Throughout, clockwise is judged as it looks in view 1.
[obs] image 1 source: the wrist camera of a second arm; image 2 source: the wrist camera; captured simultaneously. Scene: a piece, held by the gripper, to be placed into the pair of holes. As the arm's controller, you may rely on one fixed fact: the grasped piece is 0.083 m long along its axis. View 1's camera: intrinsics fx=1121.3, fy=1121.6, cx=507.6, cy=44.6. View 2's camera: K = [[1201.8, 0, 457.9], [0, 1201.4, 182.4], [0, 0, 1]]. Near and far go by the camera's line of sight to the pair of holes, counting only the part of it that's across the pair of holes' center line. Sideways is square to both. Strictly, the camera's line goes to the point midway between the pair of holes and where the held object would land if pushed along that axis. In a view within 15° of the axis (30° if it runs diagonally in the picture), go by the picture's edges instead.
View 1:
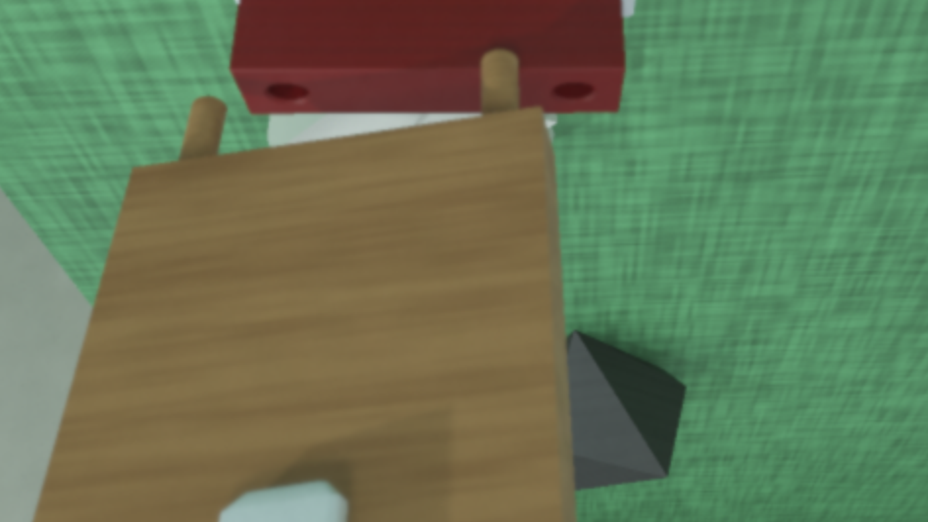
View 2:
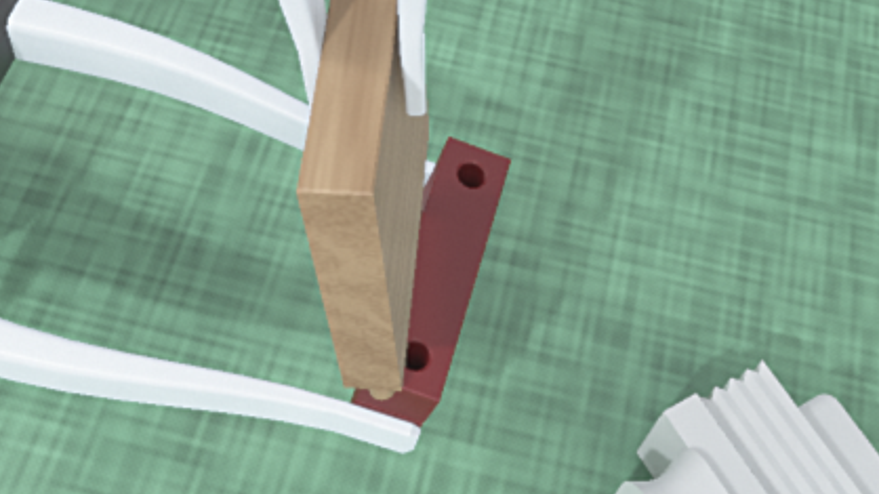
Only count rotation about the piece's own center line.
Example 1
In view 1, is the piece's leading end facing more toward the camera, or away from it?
Away

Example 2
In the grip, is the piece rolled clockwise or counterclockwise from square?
Clockwise

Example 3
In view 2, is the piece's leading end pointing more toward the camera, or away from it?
Away
